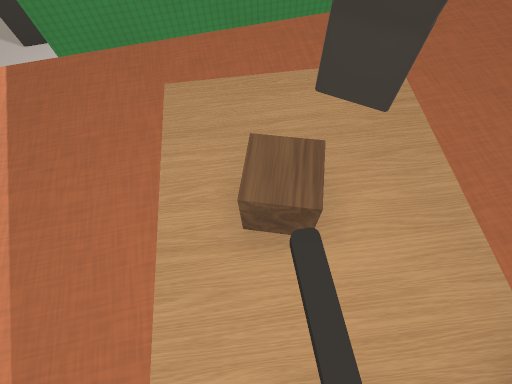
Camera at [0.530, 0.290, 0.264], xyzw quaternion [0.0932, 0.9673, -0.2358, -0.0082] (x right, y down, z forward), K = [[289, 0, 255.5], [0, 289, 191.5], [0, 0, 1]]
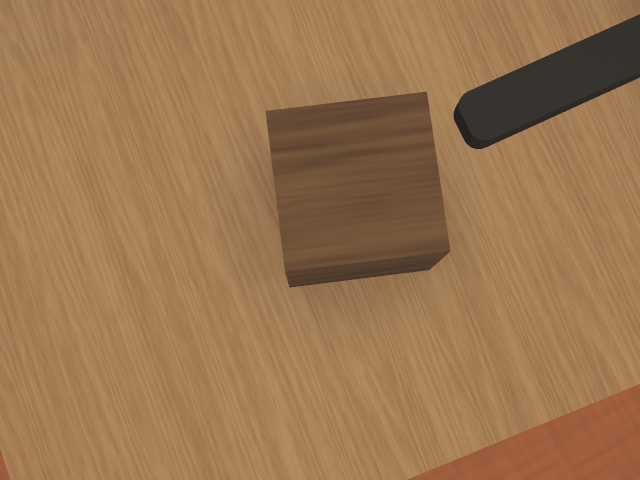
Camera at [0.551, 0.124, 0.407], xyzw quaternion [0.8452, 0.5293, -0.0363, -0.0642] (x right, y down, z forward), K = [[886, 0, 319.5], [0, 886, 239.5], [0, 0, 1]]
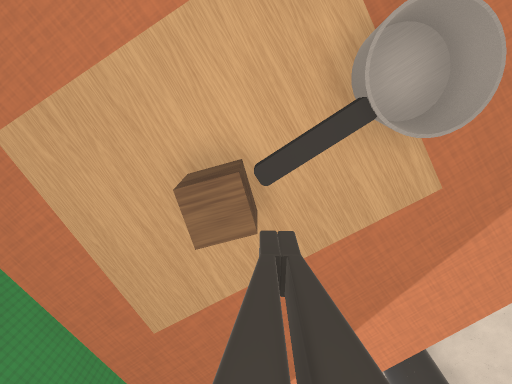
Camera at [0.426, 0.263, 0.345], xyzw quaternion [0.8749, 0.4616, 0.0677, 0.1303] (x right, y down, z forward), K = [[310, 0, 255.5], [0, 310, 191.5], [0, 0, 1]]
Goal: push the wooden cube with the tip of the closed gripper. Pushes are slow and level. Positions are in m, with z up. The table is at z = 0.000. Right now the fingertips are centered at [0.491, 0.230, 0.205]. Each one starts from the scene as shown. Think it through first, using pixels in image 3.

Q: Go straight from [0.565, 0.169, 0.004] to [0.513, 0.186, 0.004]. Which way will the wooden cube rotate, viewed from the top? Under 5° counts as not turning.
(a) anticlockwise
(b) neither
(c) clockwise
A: Center of mass: [220, 201]
Path: [256, 242] to [243, 201]
Looking along the push, its line passes 0.020 m right of the center of mass.
Pushing on the right turns it counterclockwise.
Answer: a

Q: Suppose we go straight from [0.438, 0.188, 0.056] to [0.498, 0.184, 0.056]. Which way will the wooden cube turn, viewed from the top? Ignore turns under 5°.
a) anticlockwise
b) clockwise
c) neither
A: Center of mass: [220, 201]
Path: [198, 156] to [231, 208]
Looking along the push, its line passes 0.013 m left of the center of mass.
Pushing on the left turns it clockwise.
Answer: b

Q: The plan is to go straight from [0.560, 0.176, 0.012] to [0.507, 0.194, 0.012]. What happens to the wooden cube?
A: Center of mass: [220, 201]
Path: [259, 239] to [246, 195]
Looking along the push, its line passes 0.027 m right of the center of mass.
Pushing on the right turns it counterclockwise.
Answer: It slides, and turns counterclockwise by about 30° (seen from above).

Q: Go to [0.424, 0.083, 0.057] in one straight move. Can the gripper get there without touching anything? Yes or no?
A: Path of the gripper's tip: [276, 249] to [104, 204]
Height above the table: 0.205 m to 0.057 m
Nothing is in the way.
Answer: Yes

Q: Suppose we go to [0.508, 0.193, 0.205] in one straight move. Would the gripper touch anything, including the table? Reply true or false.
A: Path of the gripper's tip: [276, 249] to [235, 308]
Height above the table: 0.205 m to 0.205 m
Nothing is in the way.
Answer: false
